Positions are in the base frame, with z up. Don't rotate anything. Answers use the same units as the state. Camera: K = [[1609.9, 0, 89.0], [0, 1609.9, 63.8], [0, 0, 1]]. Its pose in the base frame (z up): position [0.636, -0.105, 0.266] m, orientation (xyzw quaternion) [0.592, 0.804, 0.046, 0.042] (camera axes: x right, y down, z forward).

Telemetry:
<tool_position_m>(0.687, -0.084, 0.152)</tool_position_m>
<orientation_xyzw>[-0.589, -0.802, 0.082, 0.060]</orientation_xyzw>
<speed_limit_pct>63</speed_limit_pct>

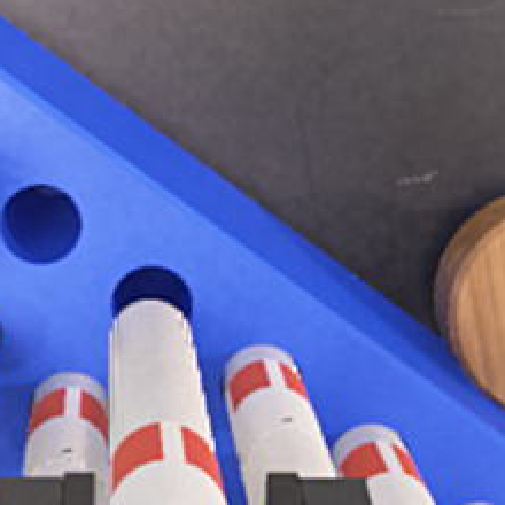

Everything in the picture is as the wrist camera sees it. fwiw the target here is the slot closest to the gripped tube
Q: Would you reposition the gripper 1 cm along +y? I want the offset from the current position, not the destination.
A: (0.000, 0.010, 0.000)
